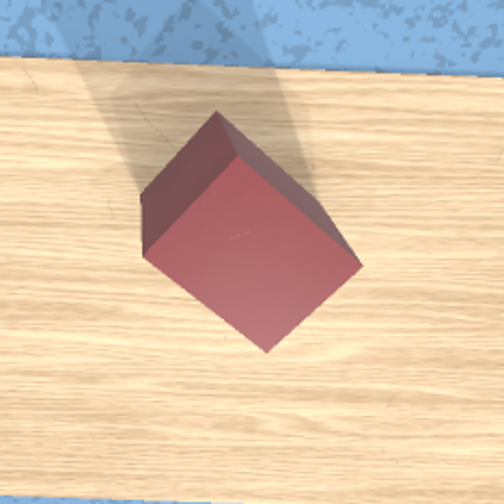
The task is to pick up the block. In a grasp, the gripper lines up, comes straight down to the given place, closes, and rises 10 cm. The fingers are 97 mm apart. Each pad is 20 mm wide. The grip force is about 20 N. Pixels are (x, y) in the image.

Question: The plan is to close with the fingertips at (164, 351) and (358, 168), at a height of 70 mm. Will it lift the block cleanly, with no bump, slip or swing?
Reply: No.
